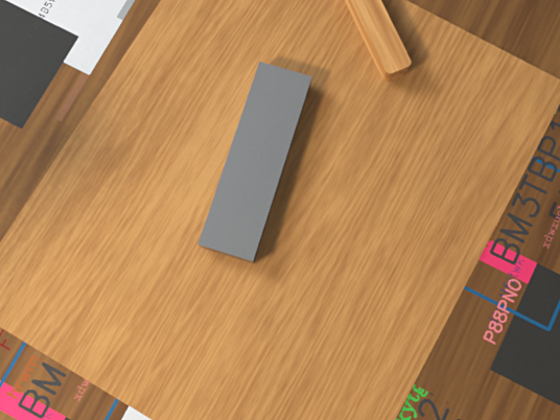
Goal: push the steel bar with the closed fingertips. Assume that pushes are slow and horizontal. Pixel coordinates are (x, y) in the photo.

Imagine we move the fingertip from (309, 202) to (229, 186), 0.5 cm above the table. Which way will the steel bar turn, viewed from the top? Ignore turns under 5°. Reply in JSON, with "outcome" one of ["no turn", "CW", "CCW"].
{"outcome": "CW"}

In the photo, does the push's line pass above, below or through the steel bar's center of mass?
Below it

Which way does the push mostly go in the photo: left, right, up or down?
left
